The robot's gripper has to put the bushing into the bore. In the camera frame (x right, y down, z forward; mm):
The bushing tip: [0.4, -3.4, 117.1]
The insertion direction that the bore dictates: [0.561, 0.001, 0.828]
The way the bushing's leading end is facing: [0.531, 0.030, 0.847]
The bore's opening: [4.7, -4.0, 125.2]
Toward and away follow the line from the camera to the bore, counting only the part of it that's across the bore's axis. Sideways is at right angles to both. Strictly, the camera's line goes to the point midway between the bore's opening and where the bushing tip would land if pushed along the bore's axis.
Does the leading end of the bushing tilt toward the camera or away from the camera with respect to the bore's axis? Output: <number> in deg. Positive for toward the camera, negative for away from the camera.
-2
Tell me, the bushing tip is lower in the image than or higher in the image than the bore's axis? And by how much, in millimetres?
Lower, 0.5 mm
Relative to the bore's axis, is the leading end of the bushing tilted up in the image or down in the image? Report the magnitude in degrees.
Down, 2°
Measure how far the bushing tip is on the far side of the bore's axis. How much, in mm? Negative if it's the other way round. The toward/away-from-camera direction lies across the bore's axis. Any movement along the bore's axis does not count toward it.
-1.0
